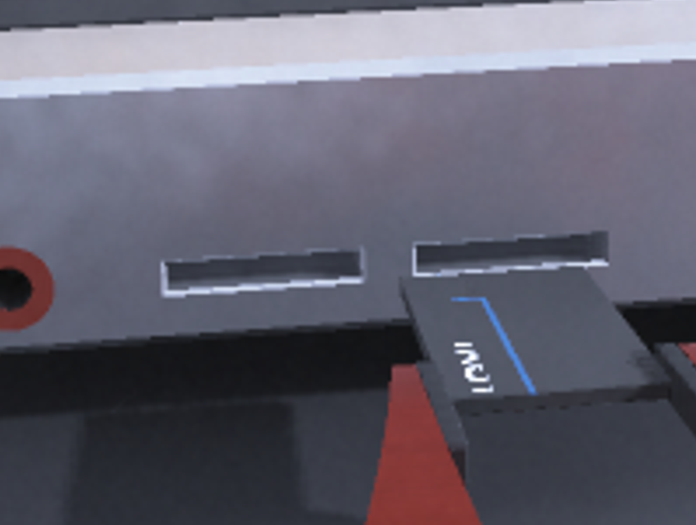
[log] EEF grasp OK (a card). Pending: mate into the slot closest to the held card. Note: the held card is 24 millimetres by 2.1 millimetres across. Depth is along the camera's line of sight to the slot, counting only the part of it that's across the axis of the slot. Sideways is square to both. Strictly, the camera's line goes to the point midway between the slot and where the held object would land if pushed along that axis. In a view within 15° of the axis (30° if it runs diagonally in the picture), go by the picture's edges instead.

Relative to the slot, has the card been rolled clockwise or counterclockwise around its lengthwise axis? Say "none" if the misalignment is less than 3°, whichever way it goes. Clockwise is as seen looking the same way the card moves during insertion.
none
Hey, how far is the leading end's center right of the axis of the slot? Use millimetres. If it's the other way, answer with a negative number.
-4
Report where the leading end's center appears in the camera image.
[491, 278]
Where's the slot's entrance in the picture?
[511, 254]
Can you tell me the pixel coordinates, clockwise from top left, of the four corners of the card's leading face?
[399, 277], [581, 264], [581, 279], [399, 292]
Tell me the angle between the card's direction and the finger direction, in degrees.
0°
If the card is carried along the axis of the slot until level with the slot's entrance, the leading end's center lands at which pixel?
[480, 260]
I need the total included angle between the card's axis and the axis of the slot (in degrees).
0°
